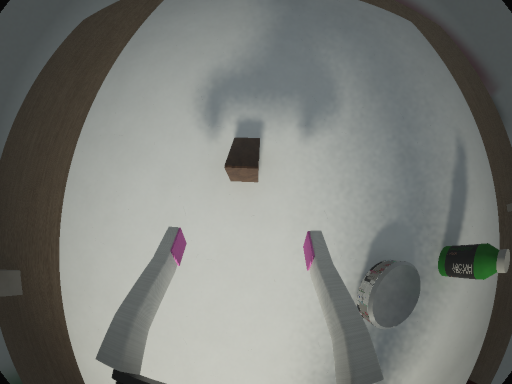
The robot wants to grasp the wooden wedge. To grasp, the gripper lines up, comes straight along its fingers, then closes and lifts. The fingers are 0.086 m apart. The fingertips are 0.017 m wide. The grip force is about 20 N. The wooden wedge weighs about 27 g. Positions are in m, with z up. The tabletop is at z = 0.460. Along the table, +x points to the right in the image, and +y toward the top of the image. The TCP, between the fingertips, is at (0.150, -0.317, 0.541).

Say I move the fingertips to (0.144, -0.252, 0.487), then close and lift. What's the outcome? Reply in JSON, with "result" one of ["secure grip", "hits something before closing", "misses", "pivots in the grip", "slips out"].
{"result": "secure grip"}

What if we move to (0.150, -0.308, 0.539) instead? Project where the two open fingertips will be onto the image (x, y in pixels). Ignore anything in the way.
(185, 222) and (304, 225)

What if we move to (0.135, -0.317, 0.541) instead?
(166, 234) and (285, 239)

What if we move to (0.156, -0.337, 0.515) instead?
(201, 260) and (304, 262)
